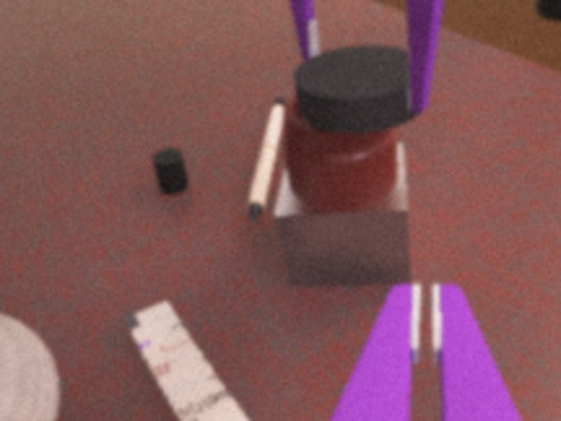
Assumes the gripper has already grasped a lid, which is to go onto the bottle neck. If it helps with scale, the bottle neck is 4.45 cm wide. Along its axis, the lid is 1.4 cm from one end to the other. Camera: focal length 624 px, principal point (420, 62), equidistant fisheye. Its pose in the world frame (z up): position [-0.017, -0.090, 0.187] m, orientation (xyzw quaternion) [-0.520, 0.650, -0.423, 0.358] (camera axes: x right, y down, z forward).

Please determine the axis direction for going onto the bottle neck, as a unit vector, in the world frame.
[0.00, 0.00, -1.00]
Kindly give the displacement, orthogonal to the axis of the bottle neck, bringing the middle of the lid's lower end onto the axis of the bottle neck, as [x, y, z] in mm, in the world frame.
[16.0, 9.4, 0.0]
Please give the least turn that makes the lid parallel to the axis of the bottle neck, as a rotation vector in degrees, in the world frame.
[1, 0, 0]
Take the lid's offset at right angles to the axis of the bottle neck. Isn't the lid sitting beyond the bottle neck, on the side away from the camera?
No
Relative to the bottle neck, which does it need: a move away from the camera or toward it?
away
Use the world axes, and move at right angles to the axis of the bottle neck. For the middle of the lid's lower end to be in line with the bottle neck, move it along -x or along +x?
+x
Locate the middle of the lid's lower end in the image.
(362, 102)
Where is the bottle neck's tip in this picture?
(336, 104)
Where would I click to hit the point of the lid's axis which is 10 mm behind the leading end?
(360, 78)
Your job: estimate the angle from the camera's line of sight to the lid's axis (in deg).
64
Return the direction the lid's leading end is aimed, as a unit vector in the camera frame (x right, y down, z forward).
[0.04, 0.92, 0.39]
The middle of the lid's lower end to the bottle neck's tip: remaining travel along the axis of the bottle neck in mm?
7.4 mm
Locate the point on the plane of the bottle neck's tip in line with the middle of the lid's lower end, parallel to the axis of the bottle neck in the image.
(363, 119)
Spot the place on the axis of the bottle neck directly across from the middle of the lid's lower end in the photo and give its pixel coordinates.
(334, 87)
